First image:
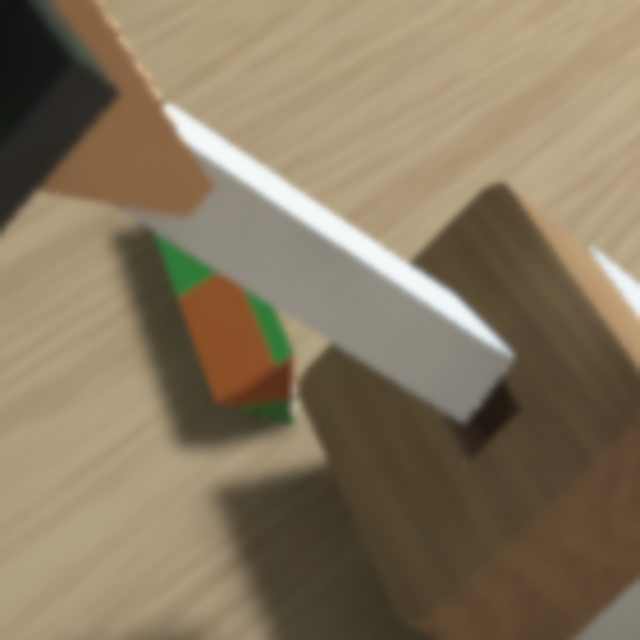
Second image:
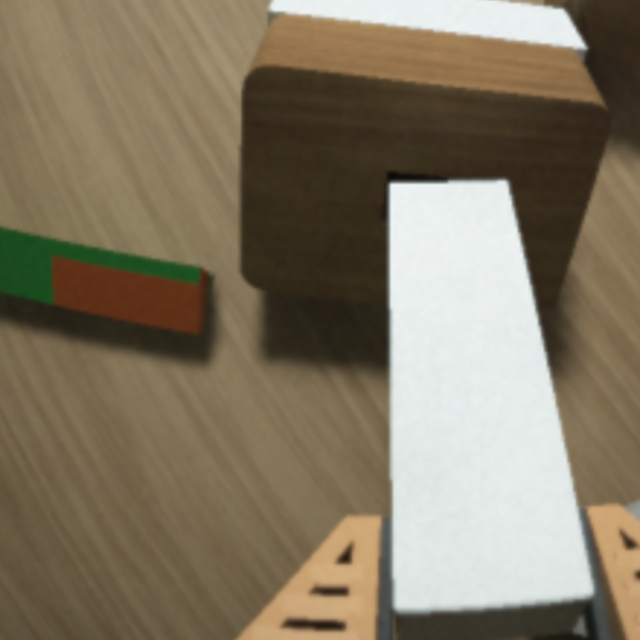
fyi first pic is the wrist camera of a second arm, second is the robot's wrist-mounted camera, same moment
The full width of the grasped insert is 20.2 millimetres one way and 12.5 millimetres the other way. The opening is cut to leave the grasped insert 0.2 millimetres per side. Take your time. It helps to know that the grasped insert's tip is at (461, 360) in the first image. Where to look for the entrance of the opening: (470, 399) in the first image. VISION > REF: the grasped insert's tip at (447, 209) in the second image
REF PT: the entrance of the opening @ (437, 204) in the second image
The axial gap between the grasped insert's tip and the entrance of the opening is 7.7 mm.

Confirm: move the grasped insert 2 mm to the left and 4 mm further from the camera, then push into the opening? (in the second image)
Not yet. Swing the grasped insert's back end 2 deg nearer to the camera, pivoting on its tip. Twist it 8 deg clockwise, as seen from its back end. Then make that move, and guide it straight in.
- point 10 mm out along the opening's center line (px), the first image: (429, 371)
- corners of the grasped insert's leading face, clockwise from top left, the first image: (458, 300), (516, 359), (464, 423), (409, 361)
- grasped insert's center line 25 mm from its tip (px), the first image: (349, 288)
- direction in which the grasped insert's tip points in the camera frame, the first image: [0.68, 0.50, 0.54]
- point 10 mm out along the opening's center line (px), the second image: (440, 237)
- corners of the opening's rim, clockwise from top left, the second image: (387, 171), (497, 182), (484, 235), (380, 226)
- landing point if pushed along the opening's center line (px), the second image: (445, 185)
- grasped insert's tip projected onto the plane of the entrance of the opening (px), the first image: (492, 382)
